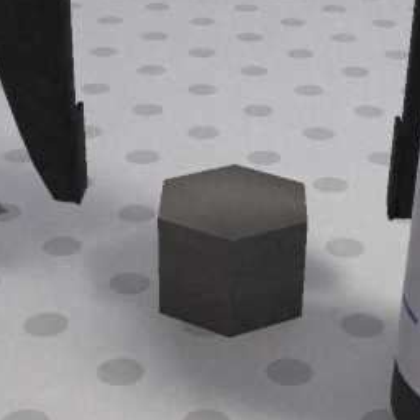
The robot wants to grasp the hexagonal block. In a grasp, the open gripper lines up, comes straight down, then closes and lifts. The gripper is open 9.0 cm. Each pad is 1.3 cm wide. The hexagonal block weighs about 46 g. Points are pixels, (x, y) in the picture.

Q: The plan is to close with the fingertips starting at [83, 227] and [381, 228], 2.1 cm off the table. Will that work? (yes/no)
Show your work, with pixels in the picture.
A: Way in: clear.
The fingers overlap it by 1.1 cm from their tips.
Width at the pads: 4.2 cm
Once gripped, the pads press on it head-on.
Weight: about 46 g
Center of mass: [232, 247], 0.3 cm horizontally from the middle of where it's gripped
The pads can hold that.
Answer: yes
